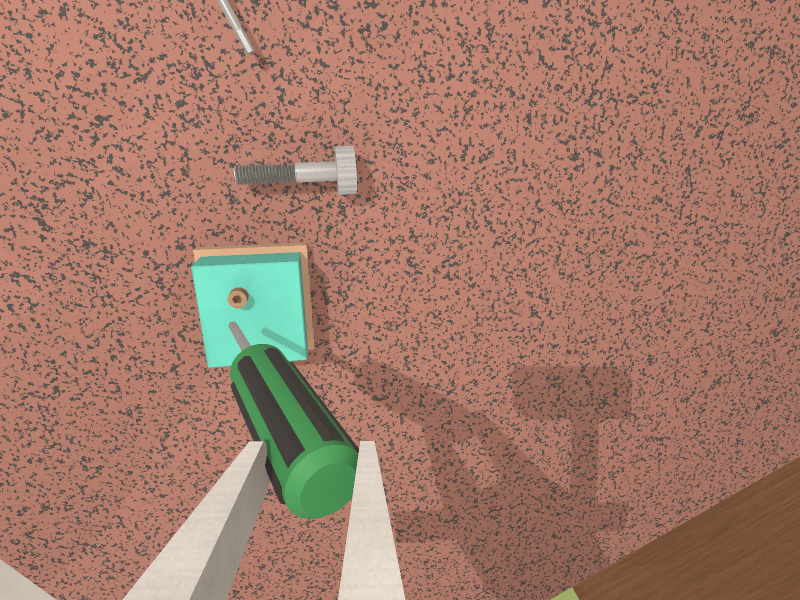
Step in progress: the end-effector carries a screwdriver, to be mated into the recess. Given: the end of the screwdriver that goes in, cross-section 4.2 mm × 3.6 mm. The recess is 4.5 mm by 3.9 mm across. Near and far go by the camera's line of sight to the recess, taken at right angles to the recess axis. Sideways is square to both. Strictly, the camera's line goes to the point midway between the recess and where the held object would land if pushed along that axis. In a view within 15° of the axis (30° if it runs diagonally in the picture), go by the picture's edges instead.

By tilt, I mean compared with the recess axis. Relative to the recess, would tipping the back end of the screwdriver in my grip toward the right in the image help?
No

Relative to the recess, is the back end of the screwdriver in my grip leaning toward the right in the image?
Yes

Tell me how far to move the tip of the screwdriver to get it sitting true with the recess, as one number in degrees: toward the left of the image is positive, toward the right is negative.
-17°

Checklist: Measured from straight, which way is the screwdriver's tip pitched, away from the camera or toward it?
The tip is pitched 11° away from the camera.

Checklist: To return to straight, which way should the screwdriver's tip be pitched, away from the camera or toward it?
The tip should be pitched 11° toward the camera.

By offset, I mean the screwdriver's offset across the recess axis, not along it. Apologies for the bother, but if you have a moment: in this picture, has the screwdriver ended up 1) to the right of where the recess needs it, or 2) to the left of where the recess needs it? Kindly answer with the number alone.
1

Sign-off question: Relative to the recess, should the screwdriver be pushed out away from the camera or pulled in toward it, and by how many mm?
In toward the camera, 6 mm

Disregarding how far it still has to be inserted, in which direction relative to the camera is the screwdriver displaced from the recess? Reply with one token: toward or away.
away

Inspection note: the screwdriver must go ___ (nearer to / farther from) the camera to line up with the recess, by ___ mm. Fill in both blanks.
Nearer to, 6 mm
